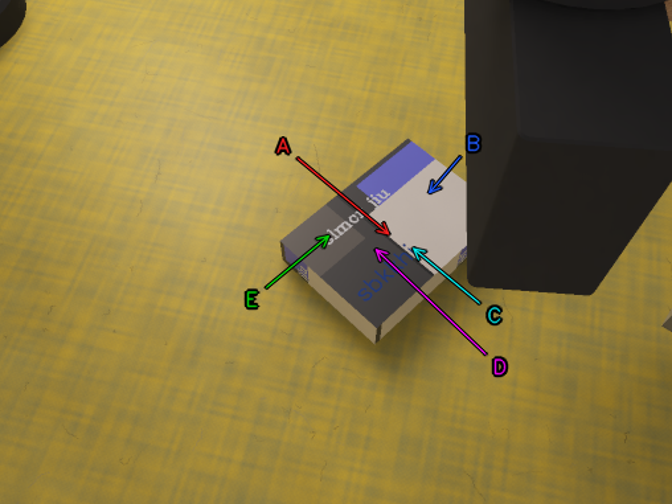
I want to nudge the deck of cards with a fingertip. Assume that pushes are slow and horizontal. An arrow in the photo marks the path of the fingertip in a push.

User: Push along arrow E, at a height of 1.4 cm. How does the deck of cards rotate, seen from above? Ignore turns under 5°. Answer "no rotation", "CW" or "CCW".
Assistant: CW
